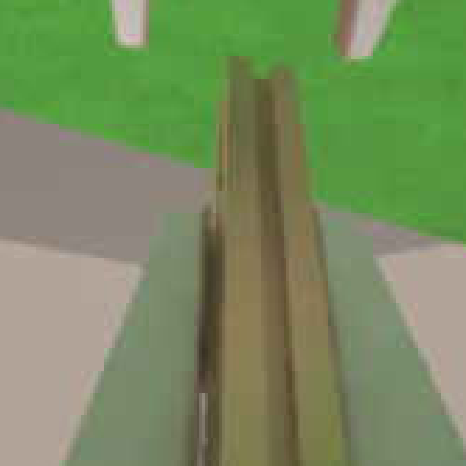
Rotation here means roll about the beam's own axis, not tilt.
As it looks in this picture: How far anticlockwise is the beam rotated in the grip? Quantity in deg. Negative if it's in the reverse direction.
-11.0
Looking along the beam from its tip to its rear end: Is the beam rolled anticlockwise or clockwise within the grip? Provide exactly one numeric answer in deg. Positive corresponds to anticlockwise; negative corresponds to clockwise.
11.0
